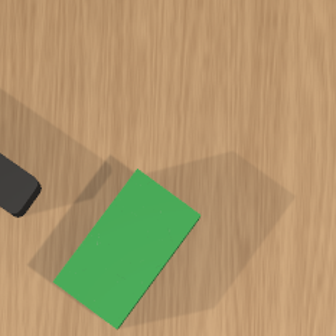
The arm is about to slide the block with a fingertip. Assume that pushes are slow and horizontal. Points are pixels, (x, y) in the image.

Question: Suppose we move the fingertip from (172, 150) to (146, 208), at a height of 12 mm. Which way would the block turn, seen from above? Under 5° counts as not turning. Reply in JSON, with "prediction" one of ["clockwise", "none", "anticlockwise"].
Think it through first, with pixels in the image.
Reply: In the image, it goes mostly down.
The center of mass is at (127, 250).
The push's line passes through the center of mass.
Pushing down, through the center of mass, slides it with almost no turn.
Answer: {"prediction": "none"}
